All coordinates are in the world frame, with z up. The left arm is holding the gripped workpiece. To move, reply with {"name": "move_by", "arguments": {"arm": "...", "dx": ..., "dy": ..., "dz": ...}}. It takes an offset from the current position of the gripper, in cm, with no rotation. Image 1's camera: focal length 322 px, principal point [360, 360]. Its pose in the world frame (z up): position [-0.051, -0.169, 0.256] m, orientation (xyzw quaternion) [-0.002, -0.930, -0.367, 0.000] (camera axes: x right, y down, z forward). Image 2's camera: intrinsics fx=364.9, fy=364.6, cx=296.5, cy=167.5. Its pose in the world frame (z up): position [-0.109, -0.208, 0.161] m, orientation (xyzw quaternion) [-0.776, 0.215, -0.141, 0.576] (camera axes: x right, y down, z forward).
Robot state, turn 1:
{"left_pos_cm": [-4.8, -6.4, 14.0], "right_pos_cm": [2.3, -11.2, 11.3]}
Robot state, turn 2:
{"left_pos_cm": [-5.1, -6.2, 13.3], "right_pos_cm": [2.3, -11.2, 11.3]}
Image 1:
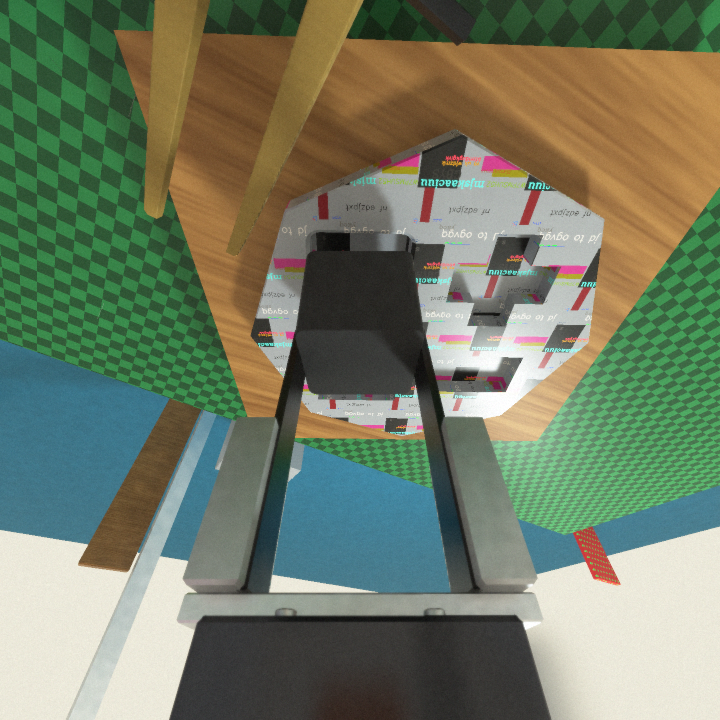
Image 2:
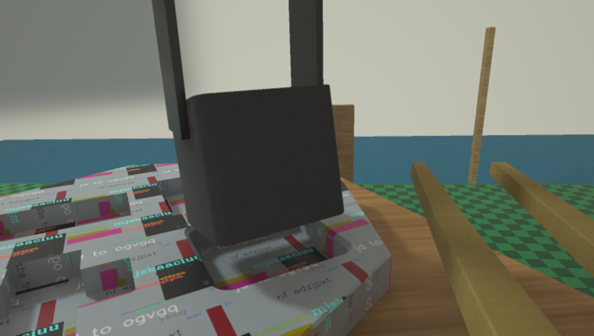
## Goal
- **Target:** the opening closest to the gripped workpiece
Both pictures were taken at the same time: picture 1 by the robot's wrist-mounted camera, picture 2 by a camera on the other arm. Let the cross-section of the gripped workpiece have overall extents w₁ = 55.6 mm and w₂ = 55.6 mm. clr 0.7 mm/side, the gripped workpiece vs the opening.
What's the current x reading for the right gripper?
2.3

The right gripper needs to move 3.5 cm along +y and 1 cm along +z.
{"name": "move_by", "arguments": {"arm": "right", "dx": 0.0, "dy": 3.5, "dz": 1.0}}

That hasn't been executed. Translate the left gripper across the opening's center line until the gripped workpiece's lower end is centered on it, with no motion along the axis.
{"name": "move_by", "arguments": {"arm": "left", "dx": 0.0, "dy": -0.1, "dz": 0.0}}
